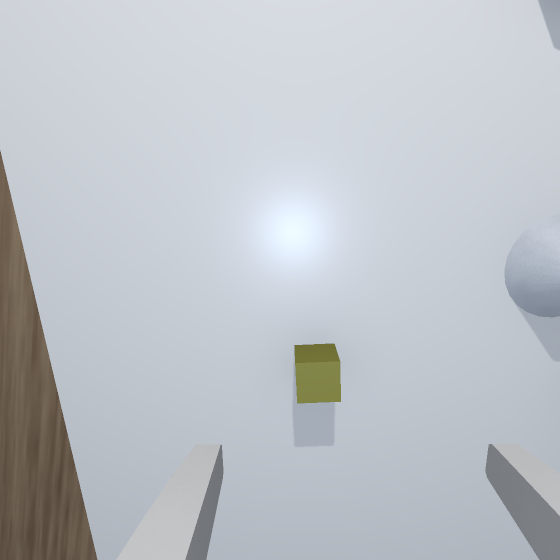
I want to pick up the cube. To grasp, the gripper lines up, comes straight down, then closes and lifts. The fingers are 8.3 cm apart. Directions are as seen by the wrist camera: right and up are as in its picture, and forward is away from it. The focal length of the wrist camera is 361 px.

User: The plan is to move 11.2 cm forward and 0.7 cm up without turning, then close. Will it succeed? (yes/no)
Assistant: yes

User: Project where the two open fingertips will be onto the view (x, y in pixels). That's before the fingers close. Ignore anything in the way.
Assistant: [251, 358] and [384, 357]

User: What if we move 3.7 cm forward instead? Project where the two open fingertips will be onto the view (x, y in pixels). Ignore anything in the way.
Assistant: [236, 414] and [436, 414]

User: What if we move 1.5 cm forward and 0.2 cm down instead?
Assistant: [230, 443] and [463, 442]
